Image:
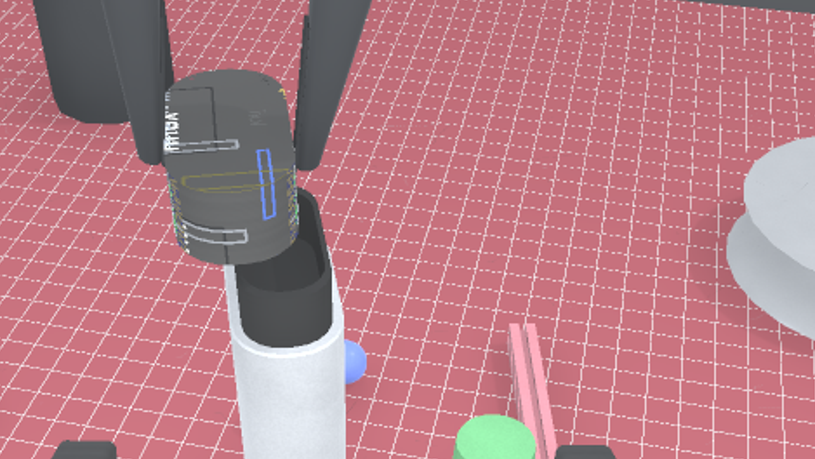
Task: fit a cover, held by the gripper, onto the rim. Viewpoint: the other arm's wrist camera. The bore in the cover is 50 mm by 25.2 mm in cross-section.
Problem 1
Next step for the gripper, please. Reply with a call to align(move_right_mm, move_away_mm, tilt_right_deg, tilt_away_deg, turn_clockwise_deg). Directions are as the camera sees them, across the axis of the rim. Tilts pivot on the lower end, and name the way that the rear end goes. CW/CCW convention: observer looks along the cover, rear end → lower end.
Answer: align(10.1, -7.4, 0, 0, -1)
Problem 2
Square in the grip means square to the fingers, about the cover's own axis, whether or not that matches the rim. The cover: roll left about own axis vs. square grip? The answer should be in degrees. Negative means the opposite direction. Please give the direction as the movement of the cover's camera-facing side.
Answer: -1.3
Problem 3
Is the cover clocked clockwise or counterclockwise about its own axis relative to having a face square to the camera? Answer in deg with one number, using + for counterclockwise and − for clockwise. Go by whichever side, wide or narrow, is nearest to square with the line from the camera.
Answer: -0.2
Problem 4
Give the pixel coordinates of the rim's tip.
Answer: [278, 238]
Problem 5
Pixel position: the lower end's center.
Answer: [234, 198]
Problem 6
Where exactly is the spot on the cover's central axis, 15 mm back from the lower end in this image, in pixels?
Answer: [229, 145]
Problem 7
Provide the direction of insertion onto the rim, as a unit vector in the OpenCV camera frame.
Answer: [0.00, 0.69, 0.73]
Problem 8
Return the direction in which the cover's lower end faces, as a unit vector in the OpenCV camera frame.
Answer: [0.00, 0.69, 0.73]
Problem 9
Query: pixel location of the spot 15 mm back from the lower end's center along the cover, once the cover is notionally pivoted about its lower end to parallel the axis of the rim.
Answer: [229, 145]
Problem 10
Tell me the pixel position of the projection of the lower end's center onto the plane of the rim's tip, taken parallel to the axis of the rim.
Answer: [236, 223]
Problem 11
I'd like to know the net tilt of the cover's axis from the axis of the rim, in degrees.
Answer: 0.0
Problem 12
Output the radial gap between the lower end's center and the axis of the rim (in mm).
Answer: 13
